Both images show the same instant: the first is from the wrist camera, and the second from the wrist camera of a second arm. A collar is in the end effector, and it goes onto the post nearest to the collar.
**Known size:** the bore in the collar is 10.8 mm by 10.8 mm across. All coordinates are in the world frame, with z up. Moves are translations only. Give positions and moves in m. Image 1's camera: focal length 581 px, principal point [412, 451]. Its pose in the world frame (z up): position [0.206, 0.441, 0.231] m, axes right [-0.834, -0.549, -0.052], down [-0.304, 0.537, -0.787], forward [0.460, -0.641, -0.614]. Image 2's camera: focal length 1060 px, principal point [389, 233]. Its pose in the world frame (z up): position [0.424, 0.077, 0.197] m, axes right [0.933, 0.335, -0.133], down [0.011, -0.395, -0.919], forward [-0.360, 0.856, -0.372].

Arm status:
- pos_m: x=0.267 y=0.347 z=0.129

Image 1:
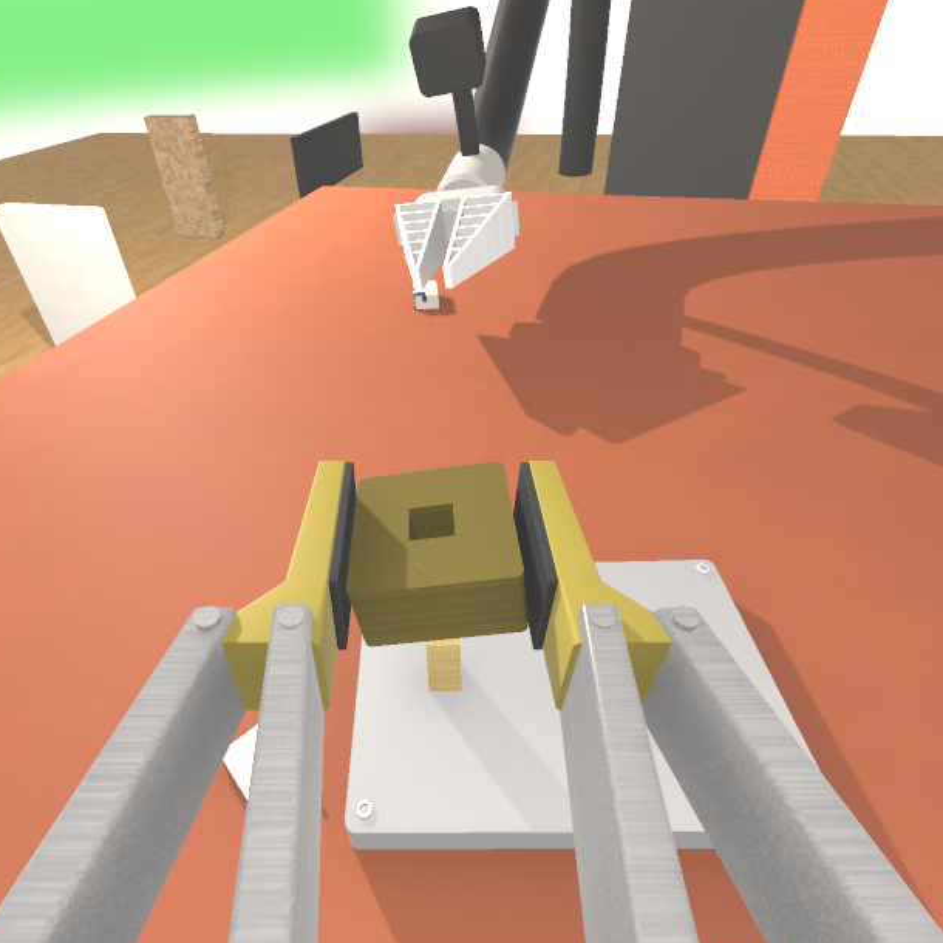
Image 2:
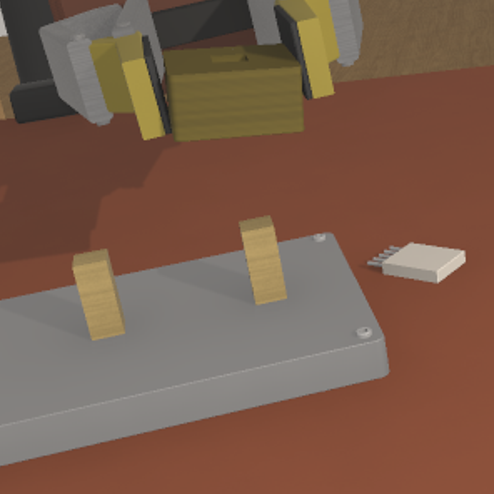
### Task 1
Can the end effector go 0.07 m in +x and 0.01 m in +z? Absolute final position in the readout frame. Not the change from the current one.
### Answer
x=0.337 y=0.347 z=0.139
